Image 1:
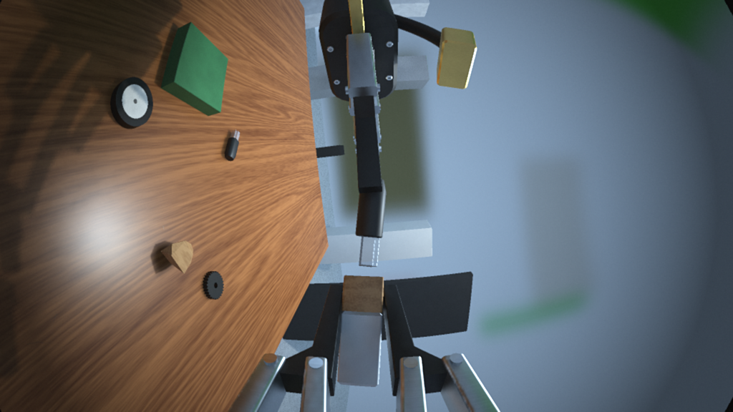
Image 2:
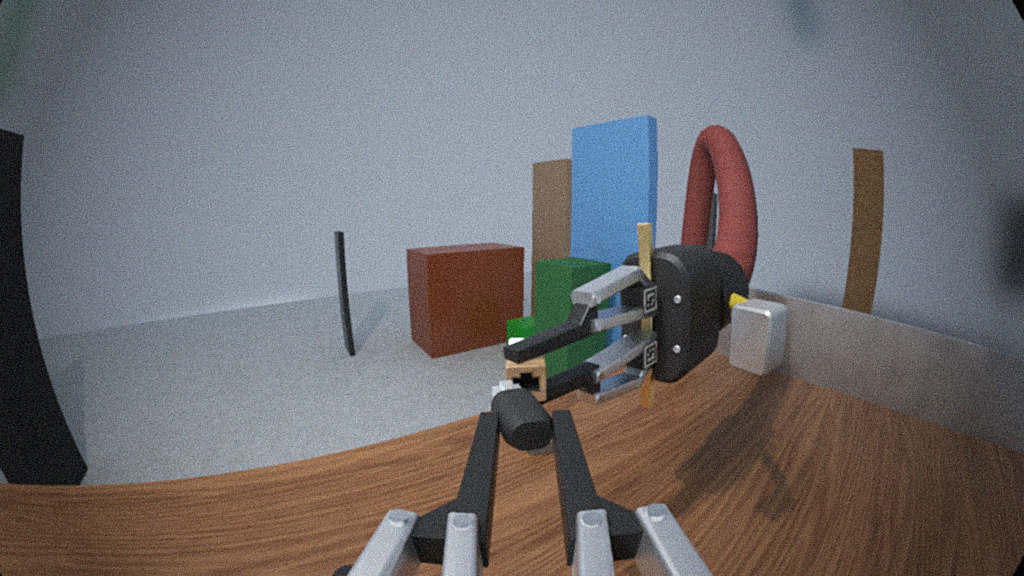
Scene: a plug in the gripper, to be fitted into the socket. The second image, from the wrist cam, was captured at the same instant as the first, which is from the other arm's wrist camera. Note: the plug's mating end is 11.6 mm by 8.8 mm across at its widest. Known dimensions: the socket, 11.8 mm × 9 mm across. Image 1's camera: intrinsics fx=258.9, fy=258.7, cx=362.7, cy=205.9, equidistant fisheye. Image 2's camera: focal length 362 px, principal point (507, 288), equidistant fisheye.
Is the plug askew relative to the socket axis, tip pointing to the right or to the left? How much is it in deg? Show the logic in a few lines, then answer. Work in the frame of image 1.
Tip at (366, 265)
30 mm back along its center line: (371, 208)
If it were straight, that would be at (368, 211)
The difference has a component of 2.5 px to the right
At about 1.86 px/mm, that's 2.5 / 1.86 = 1.3 mm
Its back end leans asin(1.3 / 30) = 2° that way, so its tip points to the left
=> Left, 2 deg
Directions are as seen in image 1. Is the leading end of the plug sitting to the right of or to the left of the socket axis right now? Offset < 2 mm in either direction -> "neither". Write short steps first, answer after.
Tip at (366, 265), socket at (364, 278)
Gap along the axis ≈ 7.8 mm
Pushed straight in, it lands at (365, 280)
Its miss has a component of 0.7 px to the right
Scale that way ≈ 2.04 px/mm
Offset = 0.7 / 2.04 = 0.3 mm
=> neither
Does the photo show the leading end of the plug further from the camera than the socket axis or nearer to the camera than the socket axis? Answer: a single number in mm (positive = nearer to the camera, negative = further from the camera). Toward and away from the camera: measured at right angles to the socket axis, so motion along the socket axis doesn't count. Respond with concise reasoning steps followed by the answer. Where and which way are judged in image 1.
Image 1: tip at (366, 265), socket at (364, 278)
Image 2: tip at (505, 392), socket at (526, 384)
Let g be the gap along the axis, d the offset away from image 1's camera, and s the offset to the right in image 1
s ≈ 0.3 mm
In image 1 it looks 6.6 mm out along the axis: 0.99 g - 0.12 d = 6.6
In image 2 it looks -9.2 mm across the axis (right is positive): -1.0 d - 0.07 s = -9.2
Solving: g = 7.8 mm, d = 9.2 mm
=> -9.2
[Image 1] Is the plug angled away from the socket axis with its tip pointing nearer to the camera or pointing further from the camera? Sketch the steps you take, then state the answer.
Tip at (366, 265)
30 mm back along its center line: (371, 208)
If it were straight, that would be at (368, 211)
The difference has a component of 5.1 px nearer to the camera
At about 0.7 px/mm, that's 5.1 / 0.7 = 7.3 mm
Its back end leans asin(7.3 / 30) = 14° that way, so its tip points further from the camera
=> Further
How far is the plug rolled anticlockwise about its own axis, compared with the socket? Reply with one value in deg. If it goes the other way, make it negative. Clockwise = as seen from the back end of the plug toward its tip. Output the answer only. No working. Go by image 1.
0
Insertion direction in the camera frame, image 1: [-0.05, 0.92, -0.39]
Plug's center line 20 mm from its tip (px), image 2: (515, 408)
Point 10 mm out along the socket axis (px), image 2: (526, 393)
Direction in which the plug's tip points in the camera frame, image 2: [-0.20, -0.05, 0.98]
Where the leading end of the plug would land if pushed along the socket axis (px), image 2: (506, 385)
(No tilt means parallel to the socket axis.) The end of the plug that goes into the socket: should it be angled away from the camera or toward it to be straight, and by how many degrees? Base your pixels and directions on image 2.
Toward the camera, 5°
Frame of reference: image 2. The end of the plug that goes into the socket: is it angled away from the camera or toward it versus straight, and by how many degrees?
Away from the camera, 5°
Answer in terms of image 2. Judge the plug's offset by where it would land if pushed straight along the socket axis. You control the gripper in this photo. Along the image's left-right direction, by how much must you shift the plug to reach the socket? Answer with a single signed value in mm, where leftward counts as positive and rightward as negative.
-9.1 mm
